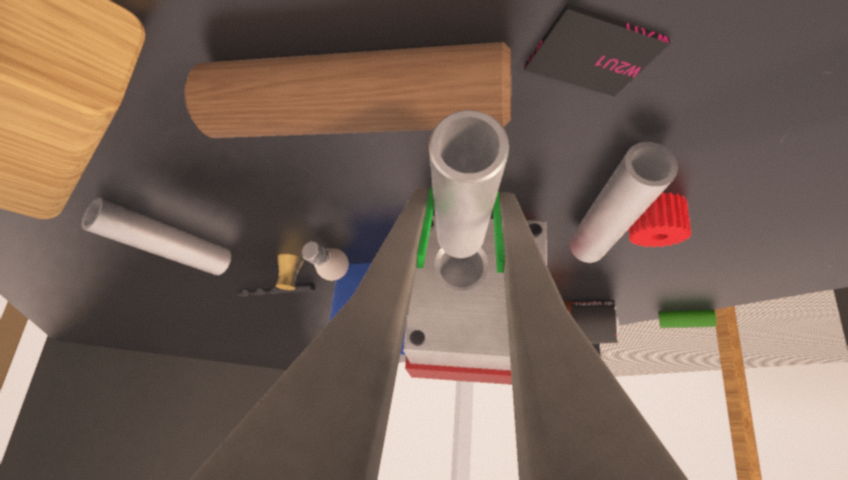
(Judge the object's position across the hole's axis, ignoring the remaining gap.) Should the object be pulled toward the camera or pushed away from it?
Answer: pulled
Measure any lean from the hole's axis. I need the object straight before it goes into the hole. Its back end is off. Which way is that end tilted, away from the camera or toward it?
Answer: Toward the camera.
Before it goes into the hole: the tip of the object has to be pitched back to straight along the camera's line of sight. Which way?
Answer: Toward the lens
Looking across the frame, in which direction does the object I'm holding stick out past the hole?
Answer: To the left.
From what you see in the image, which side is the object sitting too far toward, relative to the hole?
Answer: The left
